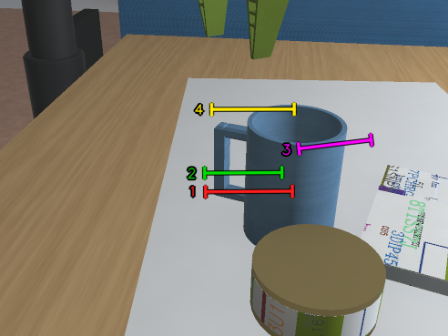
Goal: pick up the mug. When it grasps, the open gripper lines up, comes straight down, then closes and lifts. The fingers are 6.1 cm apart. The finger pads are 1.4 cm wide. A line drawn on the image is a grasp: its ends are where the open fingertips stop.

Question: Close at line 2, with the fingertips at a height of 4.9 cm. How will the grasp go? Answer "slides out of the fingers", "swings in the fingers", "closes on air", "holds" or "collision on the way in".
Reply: holds
